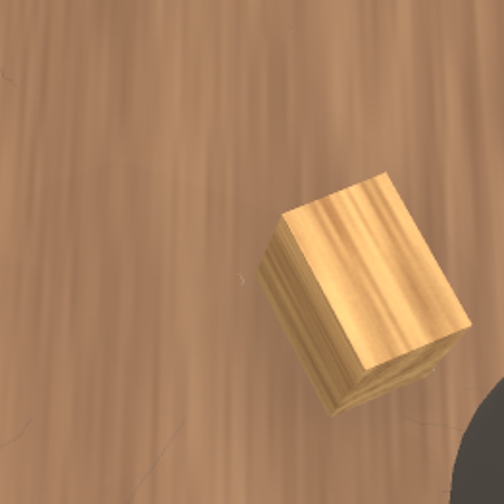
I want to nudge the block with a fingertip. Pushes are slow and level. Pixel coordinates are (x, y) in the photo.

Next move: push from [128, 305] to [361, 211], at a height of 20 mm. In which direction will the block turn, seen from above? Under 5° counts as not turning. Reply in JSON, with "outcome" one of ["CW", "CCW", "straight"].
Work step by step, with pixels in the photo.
In the photo, it goes mostly right.
The center of mass is at [356, 298]. Projected to the push's height, it's at [359, 293].
The push's line passes above the center of mass.
Pushing right, above the center of mass, turns it clockwise.
Answer: {"outcome": "CW"}
